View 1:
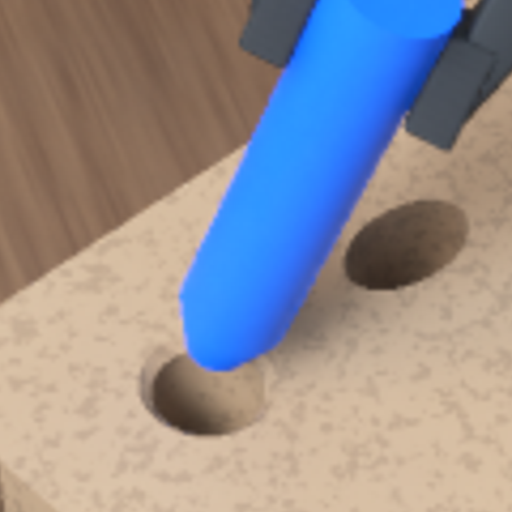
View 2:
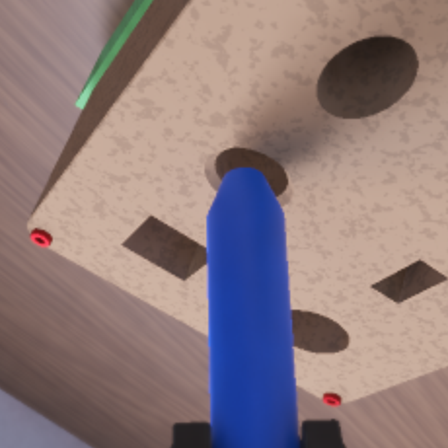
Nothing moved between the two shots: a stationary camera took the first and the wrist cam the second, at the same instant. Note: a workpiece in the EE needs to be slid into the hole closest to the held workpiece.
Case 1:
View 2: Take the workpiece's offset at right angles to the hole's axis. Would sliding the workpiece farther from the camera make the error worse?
No
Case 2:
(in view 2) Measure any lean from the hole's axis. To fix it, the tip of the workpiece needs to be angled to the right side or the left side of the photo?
It needs to be angled to the right side.
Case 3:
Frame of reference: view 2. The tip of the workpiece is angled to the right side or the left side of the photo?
It is angled to the left side.
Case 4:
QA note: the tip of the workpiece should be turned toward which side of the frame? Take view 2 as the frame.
Right
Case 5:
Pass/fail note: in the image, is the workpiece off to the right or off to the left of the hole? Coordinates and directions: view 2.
Off to the left
